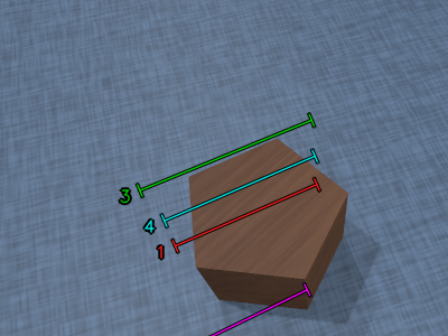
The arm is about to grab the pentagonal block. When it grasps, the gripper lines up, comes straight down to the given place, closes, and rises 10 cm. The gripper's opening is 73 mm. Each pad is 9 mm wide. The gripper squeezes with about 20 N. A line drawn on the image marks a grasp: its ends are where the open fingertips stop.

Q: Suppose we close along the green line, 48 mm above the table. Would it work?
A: No
